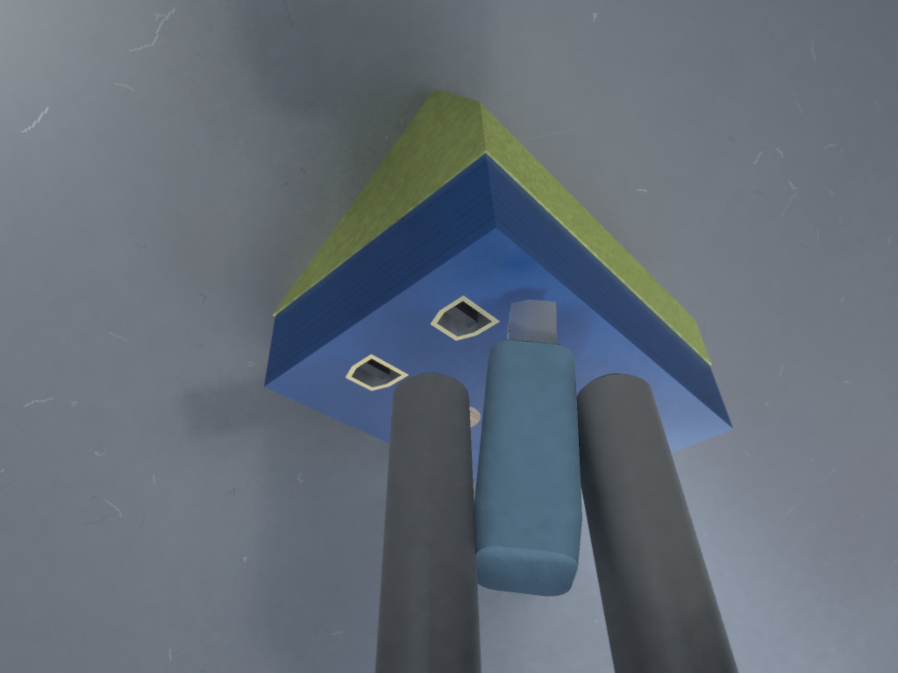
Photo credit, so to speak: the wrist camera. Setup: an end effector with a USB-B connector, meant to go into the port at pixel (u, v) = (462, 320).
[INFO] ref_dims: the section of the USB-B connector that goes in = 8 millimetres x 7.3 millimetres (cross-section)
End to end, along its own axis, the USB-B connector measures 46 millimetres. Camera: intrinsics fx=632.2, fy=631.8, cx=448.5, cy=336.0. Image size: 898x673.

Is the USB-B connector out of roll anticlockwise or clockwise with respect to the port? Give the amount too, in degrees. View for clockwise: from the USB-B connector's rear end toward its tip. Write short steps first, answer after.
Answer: Across its tip, its midline runs from (509, 315) to (552, 319)
Matched to the port, that would run from (513, 326) to (548, 307)
So it's rolled about 44° clockwise
=> 44° clockwise
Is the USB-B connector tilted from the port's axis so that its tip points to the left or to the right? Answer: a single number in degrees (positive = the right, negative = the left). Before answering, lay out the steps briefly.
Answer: Tip at (531, 317)
30 mm back along its center line: (527, 462)
If it were straight, that would be at (558, 481)
The difference has a component of 29.9 px to the left
At about 7.34 px/mm, that's 29.9 / 7.34 = 4.1 mm
Its rear end leans asin(4.1 / 30) = 8° that way, so its tip points to the right
=> +8
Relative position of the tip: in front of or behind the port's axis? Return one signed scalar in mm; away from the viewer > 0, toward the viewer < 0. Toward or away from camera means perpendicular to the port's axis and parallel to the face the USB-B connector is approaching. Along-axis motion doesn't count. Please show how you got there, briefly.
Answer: Tip at (531, 317), port at (462, 320)
Gap along the axis ≈ 6.0 mm
Pushed straight in, it lands at (526, 290)
Its miss has a component of 21.8 px toward the viewer
Scale that way ≈ 3.62 px/mm
Offset = 21.8 / 3.62 = 6.0 mm
=> -6.0
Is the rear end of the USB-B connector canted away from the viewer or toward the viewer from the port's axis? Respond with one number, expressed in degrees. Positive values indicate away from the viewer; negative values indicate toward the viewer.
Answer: -10
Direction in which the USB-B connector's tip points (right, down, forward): [0.11, -0.67, 0.73]
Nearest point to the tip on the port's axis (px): (464, 346)
